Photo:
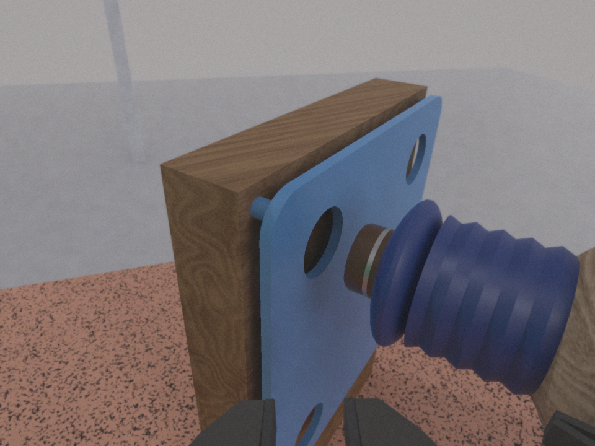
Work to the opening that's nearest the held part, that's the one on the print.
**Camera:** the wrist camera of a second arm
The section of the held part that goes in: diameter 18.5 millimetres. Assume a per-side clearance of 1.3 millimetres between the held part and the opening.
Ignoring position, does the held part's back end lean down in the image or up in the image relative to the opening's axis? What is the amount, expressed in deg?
1° up
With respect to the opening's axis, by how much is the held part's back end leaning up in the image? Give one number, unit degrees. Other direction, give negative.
1
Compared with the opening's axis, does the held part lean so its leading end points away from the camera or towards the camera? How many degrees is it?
1° towards
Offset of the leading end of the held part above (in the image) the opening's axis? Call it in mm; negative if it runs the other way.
0.1
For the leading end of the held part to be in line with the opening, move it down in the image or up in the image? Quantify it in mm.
0.1 mm down
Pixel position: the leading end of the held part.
(358, 255)
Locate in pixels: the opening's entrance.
(324, 243)
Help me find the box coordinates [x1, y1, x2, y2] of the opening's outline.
[303, 206, 342, 278]
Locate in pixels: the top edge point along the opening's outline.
(338, 207)
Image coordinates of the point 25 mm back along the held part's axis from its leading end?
(455, 290)
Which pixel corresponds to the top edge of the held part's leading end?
(369, 224)
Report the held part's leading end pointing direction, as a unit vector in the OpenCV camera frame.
[-0.85, -0.29, 0.44]
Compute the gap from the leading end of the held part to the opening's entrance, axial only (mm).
10.5
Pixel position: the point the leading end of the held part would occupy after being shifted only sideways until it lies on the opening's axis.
(358, 256)
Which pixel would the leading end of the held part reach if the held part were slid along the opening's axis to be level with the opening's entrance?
(324, 242)
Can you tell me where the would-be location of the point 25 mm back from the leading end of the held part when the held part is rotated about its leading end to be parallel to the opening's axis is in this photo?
(454, 292)
